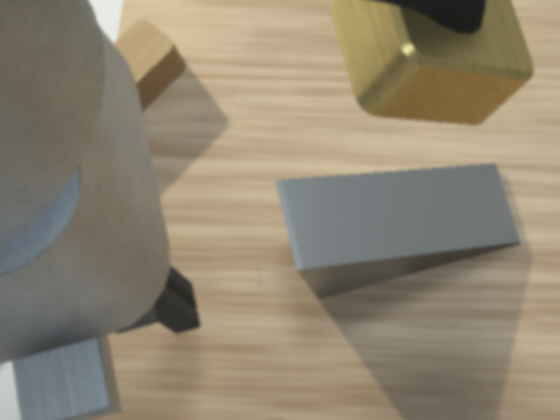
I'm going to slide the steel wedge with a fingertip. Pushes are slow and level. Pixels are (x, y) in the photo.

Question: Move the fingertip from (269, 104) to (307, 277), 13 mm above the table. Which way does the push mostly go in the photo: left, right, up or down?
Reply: down

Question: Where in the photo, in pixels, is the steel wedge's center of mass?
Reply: (376, 227)

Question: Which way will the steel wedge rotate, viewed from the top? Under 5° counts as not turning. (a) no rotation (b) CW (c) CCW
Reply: c
